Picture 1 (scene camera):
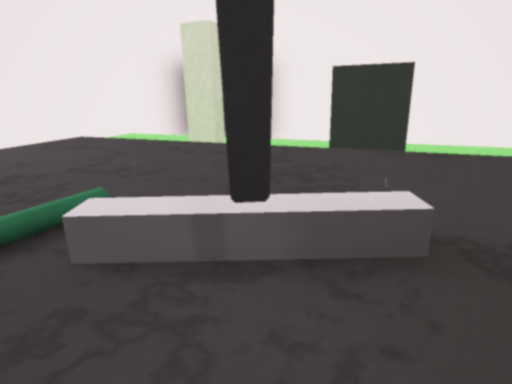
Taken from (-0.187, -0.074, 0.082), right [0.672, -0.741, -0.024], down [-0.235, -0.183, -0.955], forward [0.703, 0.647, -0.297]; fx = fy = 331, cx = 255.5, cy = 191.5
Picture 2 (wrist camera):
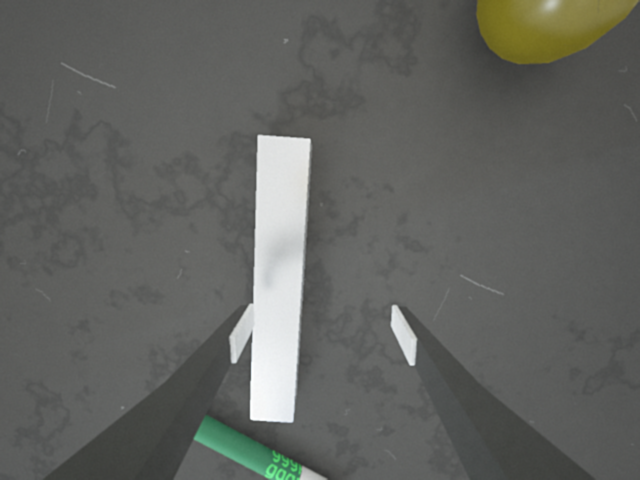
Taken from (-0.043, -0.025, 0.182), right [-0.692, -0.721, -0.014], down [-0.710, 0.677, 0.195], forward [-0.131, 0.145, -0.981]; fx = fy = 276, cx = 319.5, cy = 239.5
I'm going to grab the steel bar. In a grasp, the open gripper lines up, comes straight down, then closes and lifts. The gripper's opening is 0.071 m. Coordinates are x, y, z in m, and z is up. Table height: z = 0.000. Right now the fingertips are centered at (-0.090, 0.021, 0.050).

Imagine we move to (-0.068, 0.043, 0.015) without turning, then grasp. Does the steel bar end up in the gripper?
Yes
